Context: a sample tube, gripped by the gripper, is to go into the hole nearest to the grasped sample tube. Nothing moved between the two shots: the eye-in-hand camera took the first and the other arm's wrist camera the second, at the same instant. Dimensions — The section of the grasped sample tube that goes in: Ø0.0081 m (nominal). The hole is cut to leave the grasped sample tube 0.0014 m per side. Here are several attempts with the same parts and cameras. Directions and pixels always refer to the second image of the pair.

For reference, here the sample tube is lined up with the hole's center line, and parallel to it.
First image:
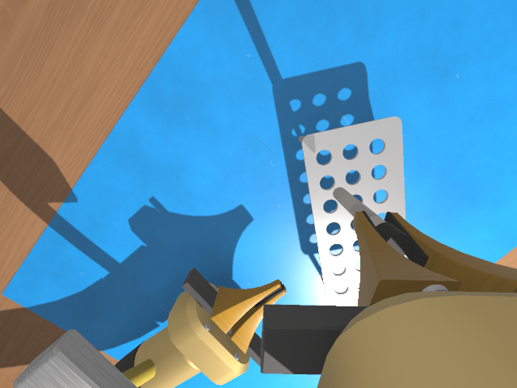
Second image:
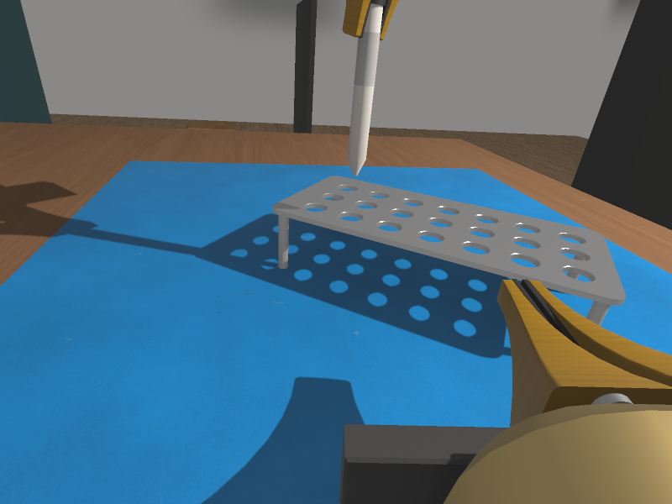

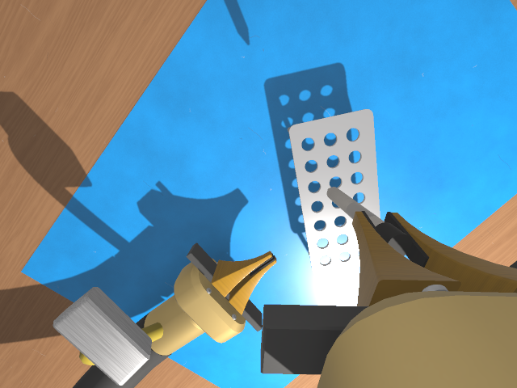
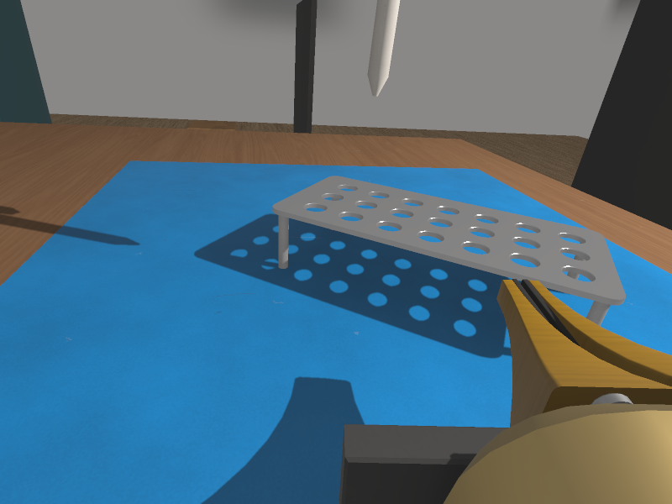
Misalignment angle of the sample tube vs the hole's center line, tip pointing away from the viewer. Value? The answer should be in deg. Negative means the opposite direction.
-2
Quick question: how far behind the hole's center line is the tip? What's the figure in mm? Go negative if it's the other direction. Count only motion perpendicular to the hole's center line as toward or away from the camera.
-3
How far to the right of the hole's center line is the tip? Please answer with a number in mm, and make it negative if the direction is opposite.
5
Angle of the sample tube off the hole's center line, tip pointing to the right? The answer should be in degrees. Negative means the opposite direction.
-2
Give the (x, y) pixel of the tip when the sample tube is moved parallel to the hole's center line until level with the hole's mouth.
(360, 219)
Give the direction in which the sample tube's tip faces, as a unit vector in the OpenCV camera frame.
[-0.11, 0.90, 0.43]

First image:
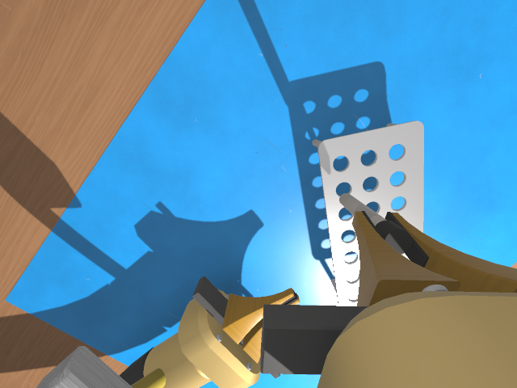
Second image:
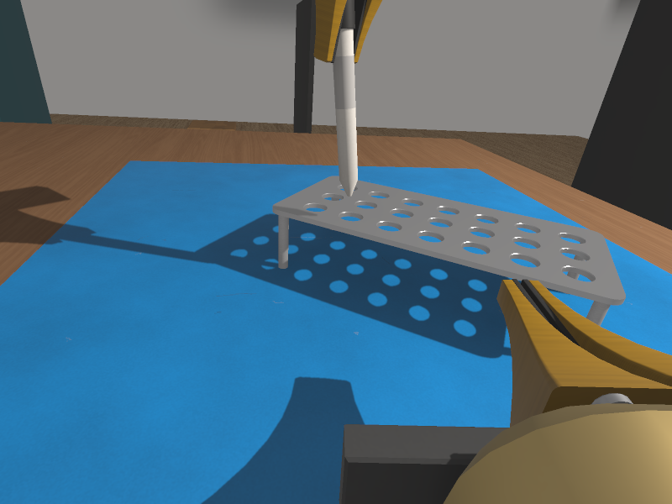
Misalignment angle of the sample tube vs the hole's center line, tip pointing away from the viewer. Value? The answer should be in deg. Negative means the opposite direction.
0
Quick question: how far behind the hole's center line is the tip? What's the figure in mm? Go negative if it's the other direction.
-5
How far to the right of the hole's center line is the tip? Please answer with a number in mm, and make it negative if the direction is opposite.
-2
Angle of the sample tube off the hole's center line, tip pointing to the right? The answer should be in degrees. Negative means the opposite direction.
8
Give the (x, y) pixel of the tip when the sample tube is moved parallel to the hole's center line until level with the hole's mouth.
(347, 219)
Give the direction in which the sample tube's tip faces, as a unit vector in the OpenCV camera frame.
[0.06, 0.89, 0.45]

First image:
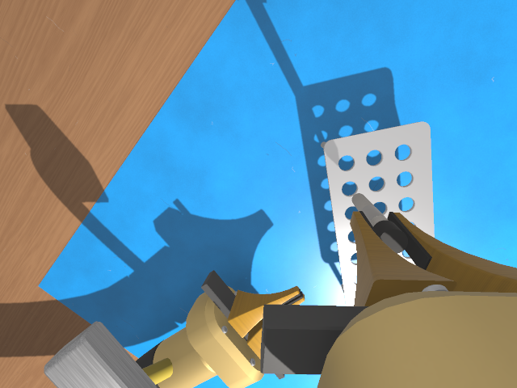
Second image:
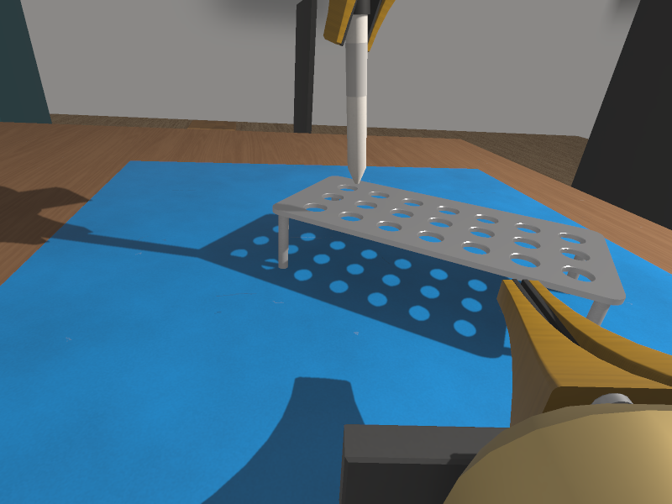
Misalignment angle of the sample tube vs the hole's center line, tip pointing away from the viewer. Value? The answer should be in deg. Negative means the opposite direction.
4
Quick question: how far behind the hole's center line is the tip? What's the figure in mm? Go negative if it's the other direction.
-1
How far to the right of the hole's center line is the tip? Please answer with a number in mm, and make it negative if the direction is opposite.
1
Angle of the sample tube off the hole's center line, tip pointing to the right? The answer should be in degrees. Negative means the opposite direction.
6
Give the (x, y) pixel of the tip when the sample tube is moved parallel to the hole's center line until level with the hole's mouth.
(353, 217)
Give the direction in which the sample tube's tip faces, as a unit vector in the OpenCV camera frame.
[0.03, 0.85, 0.52]

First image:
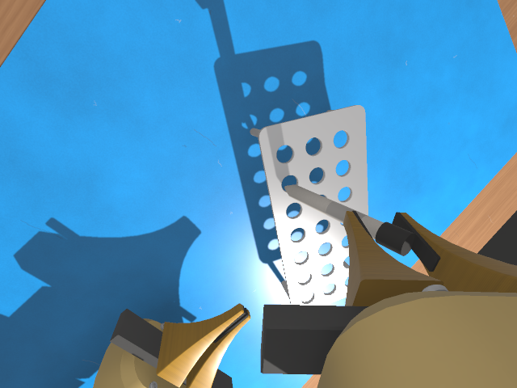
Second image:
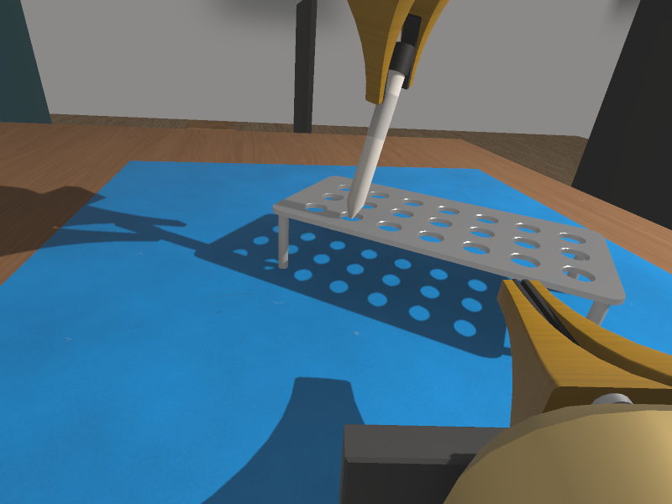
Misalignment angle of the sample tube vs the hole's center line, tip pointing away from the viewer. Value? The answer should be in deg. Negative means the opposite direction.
-13
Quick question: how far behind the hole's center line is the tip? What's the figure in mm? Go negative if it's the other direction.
-4
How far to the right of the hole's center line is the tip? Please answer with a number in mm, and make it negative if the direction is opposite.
0
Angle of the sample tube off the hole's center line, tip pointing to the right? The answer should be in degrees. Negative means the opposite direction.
-12
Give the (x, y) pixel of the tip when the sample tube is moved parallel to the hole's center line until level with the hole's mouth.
(350, 219)
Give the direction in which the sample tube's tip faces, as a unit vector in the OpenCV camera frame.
[-0.29, 0.93, 0.25]
